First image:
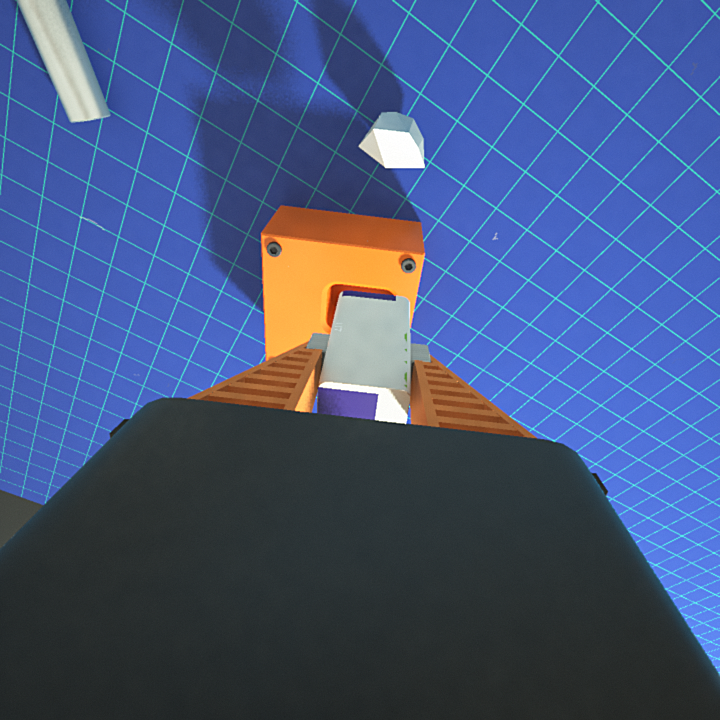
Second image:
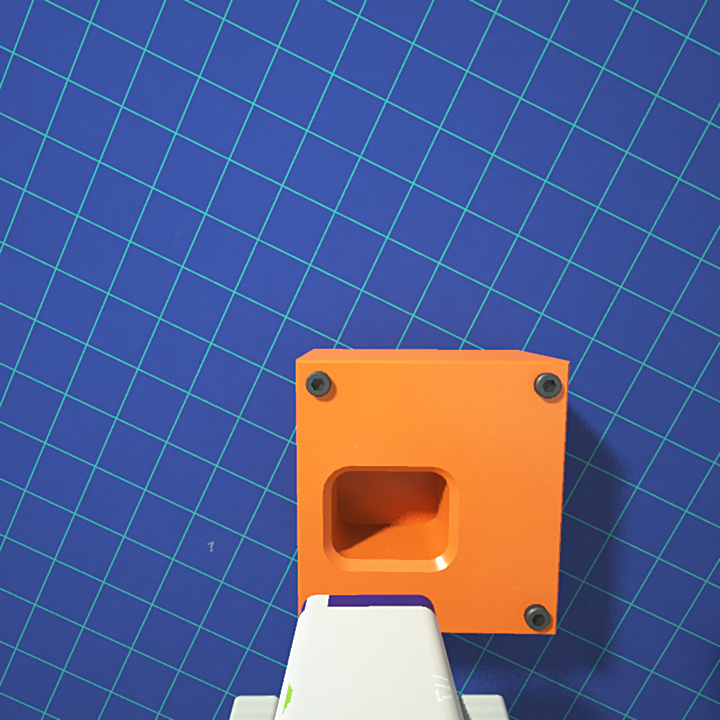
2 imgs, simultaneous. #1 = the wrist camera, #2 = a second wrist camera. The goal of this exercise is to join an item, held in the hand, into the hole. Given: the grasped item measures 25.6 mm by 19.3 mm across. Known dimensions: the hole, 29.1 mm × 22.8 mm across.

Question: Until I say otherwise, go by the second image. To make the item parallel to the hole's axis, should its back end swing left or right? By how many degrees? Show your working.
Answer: Leading end at (368, 643)
10 mm back along its center line: (368, 683)
If it were straight, that would be at (368, 686)
The difference has a component of 0.6 px right
At about 5.9 px/mm, that's 0.6 / 5.9 = 0.1 mm
Its back end leans asin(0.1 / 10) = 1° that way, so its leading end points left
Answer: 1° left

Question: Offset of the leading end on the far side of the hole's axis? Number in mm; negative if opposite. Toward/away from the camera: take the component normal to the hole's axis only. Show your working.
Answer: The second image: leading end at (368, 643), hole at (390, 519)
The first image: leading end at (372, 315), hole at (359, 312)
Let g be the gap along the axis, d the offset away from the second image's camera, and s the offset to the right in the second image
s ≈ -6.2 mm
In the second image it looks 21.7 mm out along the axis: 0.43 g + 0.9 d + 0.06 s = 21.7
In the first image it looks 0.4 mm out along the axis: 0.5 g - 0.86 d + 0.08 s = 0.4
Solving: g = 24.1 mm, d = 13.0 mm
Answer: 13.0

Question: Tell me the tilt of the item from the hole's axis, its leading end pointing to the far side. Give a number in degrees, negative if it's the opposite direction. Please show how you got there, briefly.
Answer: If it were straight, the item would be seen about 38° from end-on
It's seen about 35° from end-on
Its back end leans 38 - 35 = 3° to the near side, so its leading end points to the far side
Answer: 3

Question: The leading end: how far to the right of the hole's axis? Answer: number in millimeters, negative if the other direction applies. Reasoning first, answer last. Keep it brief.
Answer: Leading end at (368, 643), hole at (390, 519)
Gap along the axis ≈ 24.1 mm
Pushed straight in, it lands at (367, 571)
Its miss has a component of 25.4 px left
Scale that way ≈ 4.09 px/mm
Offset = 25.4 / 4.09 = 6.2 mm
Answer: -6.2

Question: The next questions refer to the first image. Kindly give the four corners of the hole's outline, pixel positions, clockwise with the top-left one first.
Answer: (327, 284), (396, 292), (389, 338), (324, 330)

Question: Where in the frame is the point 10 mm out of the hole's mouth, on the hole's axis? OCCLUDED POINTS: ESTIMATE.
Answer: (357, 324)

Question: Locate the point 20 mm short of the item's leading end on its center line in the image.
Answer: (369, 348)

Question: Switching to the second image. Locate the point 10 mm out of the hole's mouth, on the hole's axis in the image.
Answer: (393, 540)

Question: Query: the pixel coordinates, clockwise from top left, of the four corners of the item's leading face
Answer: (300, 594), (434, 593), (435, 691), (302, 691)

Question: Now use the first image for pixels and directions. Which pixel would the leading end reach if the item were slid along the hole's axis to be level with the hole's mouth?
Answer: (375, 286)

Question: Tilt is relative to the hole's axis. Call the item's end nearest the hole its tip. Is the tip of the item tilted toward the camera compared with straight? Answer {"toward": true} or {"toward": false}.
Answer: {"toward": true}
